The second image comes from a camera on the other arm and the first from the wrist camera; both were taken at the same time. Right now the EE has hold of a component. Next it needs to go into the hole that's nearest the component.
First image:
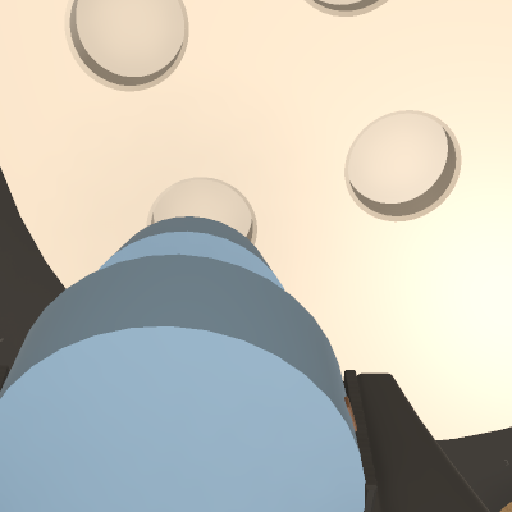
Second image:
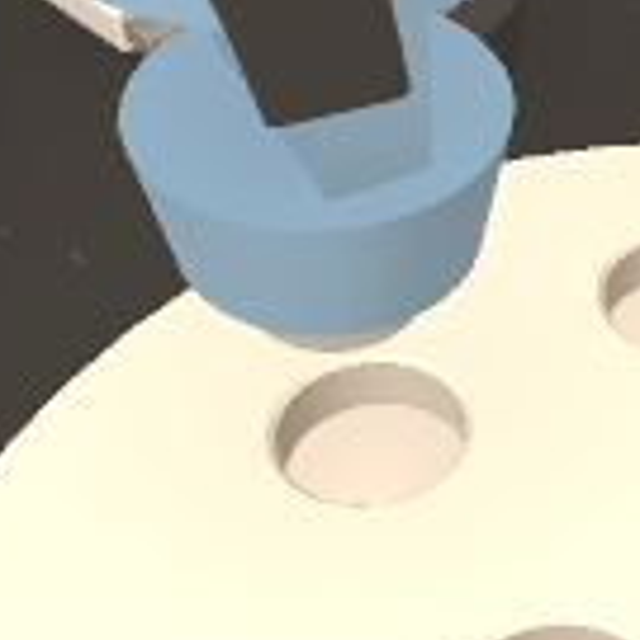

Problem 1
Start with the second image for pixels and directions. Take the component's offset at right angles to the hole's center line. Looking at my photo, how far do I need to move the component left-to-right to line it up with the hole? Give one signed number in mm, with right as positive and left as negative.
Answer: +2 mm

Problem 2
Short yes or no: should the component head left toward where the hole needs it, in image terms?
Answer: No

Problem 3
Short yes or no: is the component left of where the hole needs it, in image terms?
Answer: Yes

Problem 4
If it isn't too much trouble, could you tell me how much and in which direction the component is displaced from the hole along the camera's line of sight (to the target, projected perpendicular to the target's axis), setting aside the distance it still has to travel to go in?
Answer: 2 mm away from the camera

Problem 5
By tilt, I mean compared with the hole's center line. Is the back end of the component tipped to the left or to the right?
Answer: right
